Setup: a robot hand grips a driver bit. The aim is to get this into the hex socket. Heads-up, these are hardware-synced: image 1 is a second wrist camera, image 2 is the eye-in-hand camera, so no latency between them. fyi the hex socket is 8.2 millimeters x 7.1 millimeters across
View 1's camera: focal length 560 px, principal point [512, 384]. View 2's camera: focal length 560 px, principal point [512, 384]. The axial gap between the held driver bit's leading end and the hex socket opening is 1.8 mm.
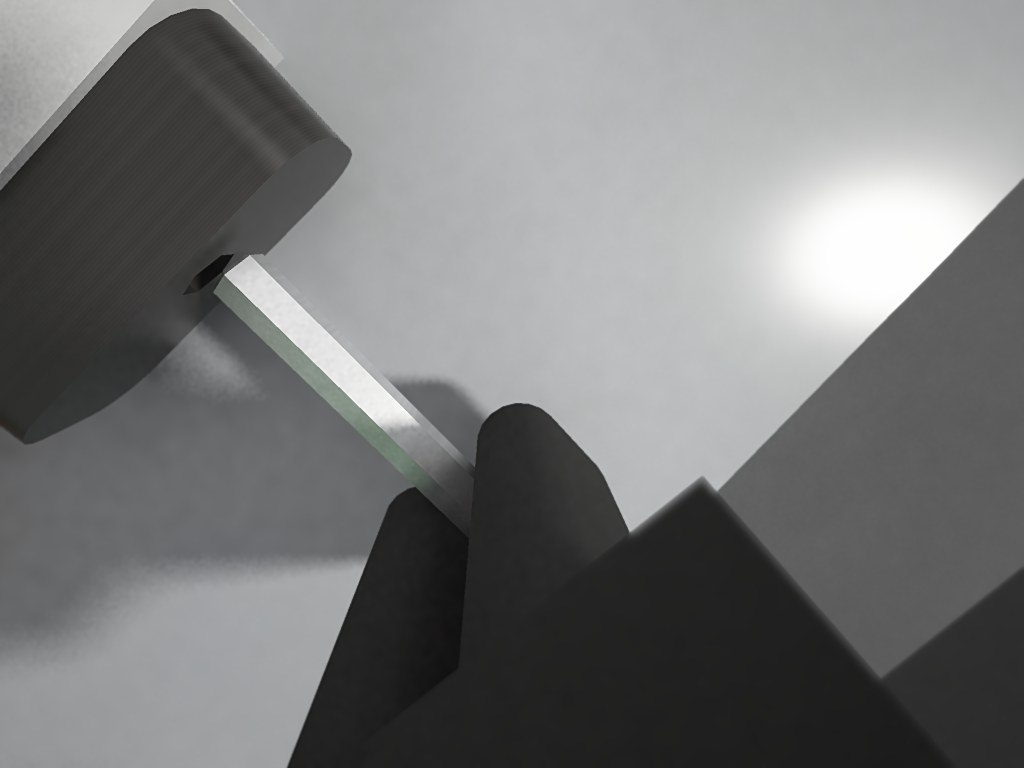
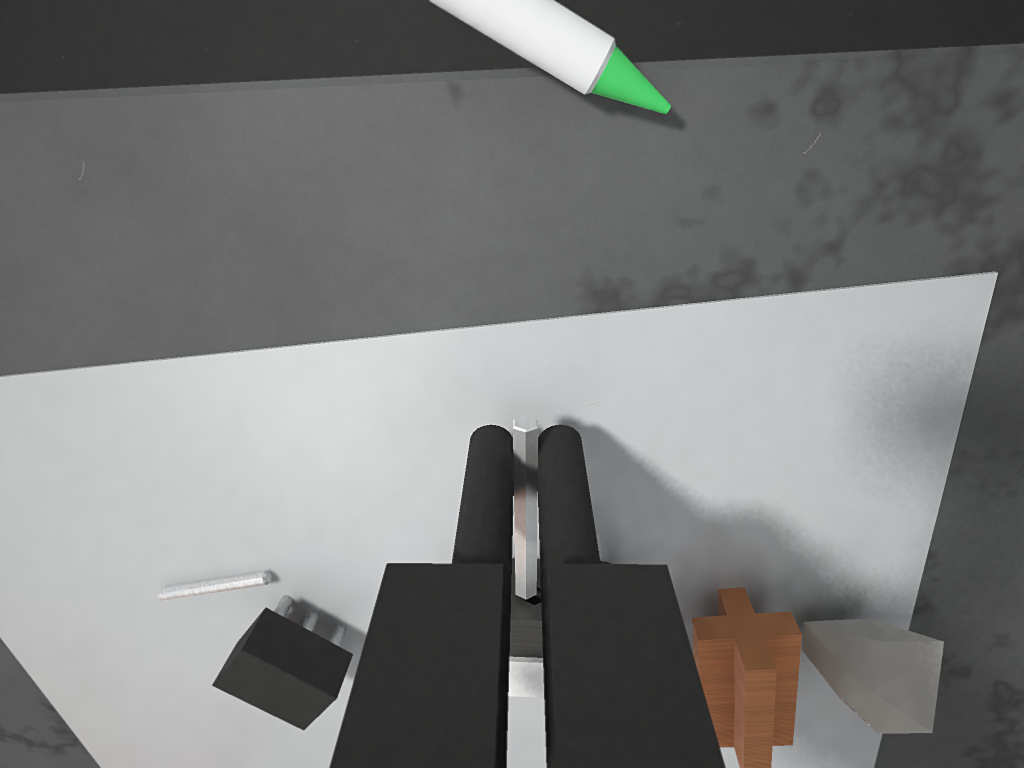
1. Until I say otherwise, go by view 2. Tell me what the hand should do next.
Tilt the driver bit's rear end 2.5° away from the viewer, pivoting on its tip. Roll it 2.7° clockwise, as seen from its rear end. Shift the driver bit 2.7 mm to the right. Then slide it straight in.
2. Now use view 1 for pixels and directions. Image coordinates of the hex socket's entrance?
[209, 274]
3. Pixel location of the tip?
[235, 270]
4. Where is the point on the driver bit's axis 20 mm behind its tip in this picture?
[350, 383]
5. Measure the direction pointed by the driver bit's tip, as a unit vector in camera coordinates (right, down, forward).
[-0.67, -0.72, -0.21]
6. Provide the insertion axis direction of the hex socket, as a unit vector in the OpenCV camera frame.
[-0.68, -0.69, -0.25]
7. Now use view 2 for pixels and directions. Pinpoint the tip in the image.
[526, 590]
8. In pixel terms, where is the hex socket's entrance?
[534, 595]
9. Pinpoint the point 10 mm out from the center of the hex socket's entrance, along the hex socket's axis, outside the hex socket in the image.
[534, 572]
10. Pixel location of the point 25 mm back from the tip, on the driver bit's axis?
[525, 533]
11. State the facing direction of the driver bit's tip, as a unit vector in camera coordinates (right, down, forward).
[0.01, 0.87, 0.49]
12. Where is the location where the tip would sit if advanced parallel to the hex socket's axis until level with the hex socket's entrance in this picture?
[526, 594]
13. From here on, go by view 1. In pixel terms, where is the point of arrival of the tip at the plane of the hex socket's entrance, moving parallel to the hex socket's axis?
[223, 259]
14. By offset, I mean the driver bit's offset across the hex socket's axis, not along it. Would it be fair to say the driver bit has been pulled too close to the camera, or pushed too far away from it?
pulled
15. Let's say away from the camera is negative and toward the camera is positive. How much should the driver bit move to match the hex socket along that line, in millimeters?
-0.7 mm
